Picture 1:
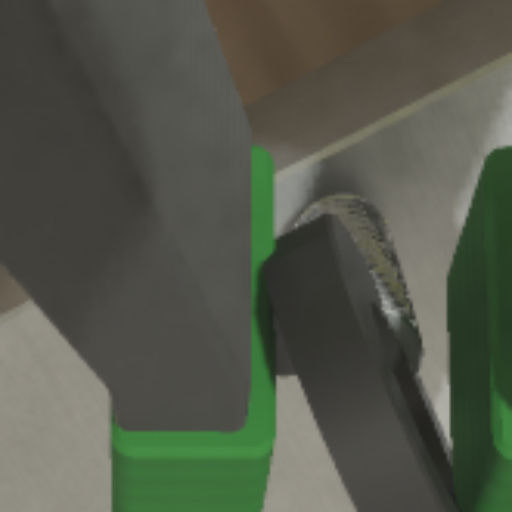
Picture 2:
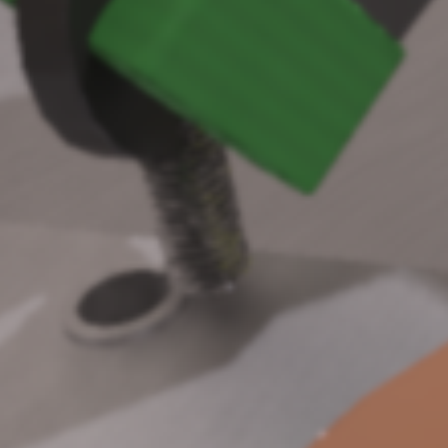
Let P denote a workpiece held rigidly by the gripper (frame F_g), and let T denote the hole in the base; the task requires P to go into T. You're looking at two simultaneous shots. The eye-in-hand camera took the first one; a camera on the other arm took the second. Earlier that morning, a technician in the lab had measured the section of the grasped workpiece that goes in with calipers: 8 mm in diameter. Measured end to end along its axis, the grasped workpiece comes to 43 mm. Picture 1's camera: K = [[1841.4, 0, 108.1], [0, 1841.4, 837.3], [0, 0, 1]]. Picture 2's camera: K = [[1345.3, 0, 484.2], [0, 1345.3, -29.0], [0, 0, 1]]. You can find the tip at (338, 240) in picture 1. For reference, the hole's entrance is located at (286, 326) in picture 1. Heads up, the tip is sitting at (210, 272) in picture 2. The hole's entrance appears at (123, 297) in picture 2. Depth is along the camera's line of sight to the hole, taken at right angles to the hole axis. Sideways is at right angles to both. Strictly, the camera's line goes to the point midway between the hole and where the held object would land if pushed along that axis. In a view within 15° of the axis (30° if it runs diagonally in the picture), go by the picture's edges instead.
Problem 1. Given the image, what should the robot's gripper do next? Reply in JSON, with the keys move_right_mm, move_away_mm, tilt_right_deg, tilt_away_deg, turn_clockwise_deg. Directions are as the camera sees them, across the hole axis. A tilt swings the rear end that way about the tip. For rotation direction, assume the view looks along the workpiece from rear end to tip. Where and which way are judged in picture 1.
{"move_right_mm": -5.0, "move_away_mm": 6.5, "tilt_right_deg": -2, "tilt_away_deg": 0, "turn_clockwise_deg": 0}
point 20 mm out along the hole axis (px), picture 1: (301, 451)
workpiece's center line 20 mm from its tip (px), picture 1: (369, 361)
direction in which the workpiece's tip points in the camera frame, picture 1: [-0.01, -0.66, 0.75]
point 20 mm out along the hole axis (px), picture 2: (71, 109)
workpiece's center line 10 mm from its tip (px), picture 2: (189, 182)
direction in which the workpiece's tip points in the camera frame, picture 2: [0.11, 0.91, 0.40]
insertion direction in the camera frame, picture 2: [0.13, 0.92, 0.38]
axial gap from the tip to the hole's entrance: 0 mm
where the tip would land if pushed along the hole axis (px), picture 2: (211, 274)
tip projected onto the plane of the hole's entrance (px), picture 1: (338, 239)
